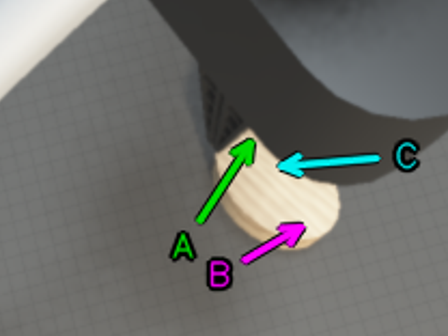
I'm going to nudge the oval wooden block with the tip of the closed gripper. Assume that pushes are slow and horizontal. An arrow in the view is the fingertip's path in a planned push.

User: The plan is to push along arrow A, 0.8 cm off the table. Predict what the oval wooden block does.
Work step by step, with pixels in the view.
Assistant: The push goes from [200, 220] to [250, 143].
In the view, it goes mostly up.
The center of mass is at [272, 187]. Projected to the push's height, it's at [270, 191].
The push's line passes left of the center of mass.
Pushing up, left of the center of mass, turns it clockwise.
Answer: It slides, and turns clockwise by about 45° (seen from above).
